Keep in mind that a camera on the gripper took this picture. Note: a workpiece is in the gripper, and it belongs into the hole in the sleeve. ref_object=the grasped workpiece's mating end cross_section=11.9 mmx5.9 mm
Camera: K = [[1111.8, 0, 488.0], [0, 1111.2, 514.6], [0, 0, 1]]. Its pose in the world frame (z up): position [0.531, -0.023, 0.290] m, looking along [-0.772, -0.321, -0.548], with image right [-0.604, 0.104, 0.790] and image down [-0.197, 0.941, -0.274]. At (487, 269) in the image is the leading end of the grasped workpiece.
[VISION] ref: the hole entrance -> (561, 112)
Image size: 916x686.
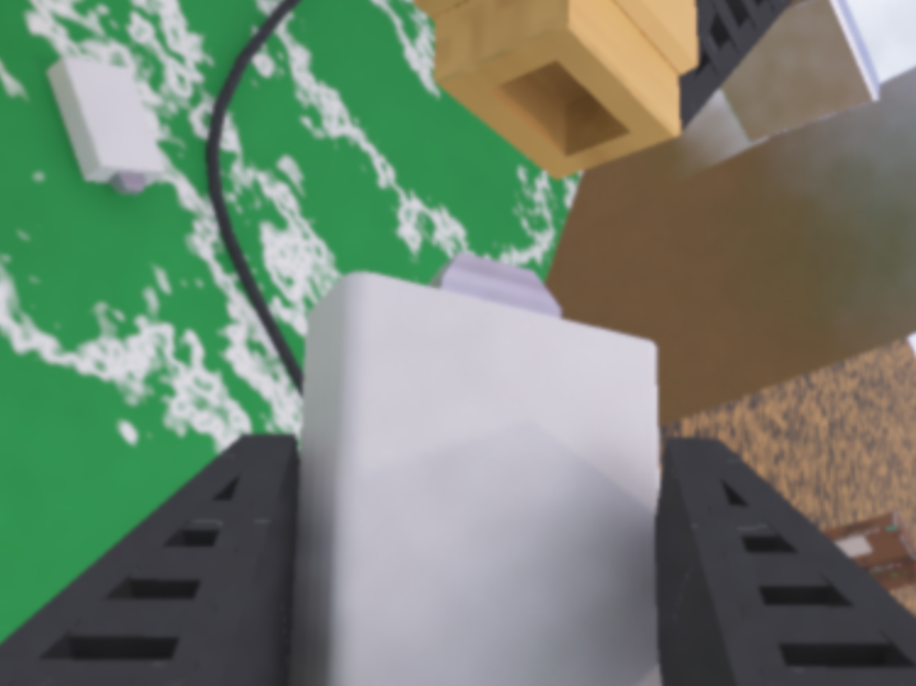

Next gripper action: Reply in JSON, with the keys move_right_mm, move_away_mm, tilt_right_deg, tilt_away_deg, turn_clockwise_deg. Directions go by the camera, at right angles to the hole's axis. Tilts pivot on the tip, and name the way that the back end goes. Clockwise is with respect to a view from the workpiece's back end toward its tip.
{"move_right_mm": 6.8, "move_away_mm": 1.5, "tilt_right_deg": 0, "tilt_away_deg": 0, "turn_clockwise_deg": 25}

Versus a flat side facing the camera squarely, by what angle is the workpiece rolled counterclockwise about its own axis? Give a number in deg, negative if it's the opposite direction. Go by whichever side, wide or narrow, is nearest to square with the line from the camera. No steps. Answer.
-29

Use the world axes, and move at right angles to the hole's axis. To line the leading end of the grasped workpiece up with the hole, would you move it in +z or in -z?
+z

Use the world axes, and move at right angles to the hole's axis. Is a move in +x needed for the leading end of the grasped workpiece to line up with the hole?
No

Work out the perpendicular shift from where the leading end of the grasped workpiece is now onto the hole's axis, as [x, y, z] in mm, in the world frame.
[-5.2, 0.7, 4.7]

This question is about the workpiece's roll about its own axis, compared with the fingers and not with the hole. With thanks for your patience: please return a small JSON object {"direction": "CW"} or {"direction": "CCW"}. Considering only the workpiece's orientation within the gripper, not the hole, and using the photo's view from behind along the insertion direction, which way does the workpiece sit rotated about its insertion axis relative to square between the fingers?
{"direction": "CW"}

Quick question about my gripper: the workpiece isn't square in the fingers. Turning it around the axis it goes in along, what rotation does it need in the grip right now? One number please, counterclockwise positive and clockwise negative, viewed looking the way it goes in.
28°

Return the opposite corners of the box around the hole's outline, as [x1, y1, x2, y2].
[487, 60, 631, 157]

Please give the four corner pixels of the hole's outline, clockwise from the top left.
(487, 90), (556, 60), (631, 132), (565, 157)

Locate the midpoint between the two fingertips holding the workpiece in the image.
(480, 505)

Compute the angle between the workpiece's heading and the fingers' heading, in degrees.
36°

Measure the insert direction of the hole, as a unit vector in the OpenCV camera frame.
[0.01, -0.97, 0.24]

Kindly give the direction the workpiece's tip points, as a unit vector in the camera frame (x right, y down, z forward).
[0.01, -0.97, 0.24]

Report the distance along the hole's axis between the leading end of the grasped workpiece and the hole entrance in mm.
16.9 mm

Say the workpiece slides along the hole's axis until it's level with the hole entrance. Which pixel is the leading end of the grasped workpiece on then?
(488, 103)

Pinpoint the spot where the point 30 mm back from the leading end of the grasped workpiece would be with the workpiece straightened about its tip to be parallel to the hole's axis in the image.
(483, 599)

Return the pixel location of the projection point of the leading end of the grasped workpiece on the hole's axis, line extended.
(562, 276)
